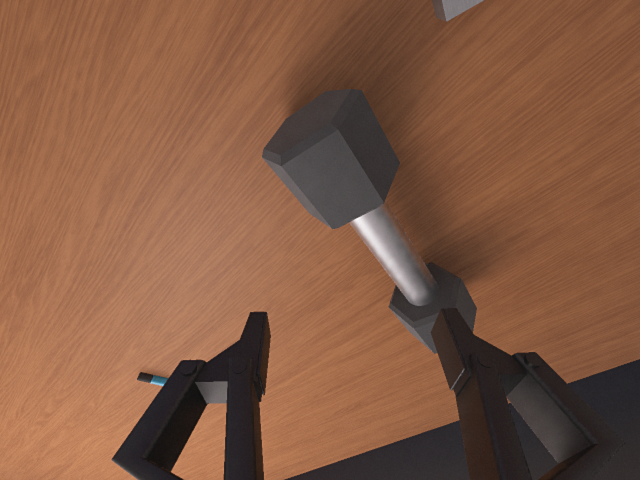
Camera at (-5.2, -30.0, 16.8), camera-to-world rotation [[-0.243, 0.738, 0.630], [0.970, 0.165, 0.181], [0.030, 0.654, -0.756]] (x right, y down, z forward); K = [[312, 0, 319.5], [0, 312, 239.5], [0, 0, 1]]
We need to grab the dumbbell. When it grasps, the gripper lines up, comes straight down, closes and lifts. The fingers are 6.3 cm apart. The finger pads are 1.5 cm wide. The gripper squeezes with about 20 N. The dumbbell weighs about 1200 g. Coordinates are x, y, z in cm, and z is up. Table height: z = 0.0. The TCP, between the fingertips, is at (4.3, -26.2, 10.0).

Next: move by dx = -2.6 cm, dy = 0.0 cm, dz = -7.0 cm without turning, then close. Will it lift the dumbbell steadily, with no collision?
No.

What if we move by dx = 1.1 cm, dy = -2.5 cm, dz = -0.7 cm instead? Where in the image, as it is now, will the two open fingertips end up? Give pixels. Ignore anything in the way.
(203, 317) and (360, 314)

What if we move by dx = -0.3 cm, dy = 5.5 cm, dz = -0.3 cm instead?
(406, 328) and (556, 325)

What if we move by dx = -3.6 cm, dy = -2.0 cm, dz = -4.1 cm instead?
(239, 174) and (400, 173)

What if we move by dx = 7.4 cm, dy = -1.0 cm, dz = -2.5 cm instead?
(237, 357) and (345, 355)
